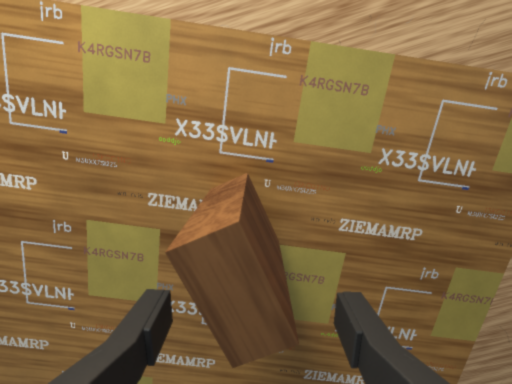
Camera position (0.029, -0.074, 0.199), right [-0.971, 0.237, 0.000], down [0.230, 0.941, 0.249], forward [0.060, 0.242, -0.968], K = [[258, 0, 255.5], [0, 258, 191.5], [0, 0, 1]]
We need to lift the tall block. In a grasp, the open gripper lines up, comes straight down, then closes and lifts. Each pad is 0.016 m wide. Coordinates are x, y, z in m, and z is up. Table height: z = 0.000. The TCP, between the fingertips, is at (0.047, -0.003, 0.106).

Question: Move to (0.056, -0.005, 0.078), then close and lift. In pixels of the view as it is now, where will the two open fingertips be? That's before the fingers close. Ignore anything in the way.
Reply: (170, 268) and (300, 270)

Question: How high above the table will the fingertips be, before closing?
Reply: 0.078 m

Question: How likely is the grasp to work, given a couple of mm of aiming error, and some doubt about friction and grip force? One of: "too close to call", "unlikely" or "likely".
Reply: likely

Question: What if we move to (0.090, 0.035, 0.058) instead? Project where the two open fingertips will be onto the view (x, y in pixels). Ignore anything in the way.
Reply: (151, 317) and (257, 318)

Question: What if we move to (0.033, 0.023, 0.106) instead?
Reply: (220, 347) and (376, 349)
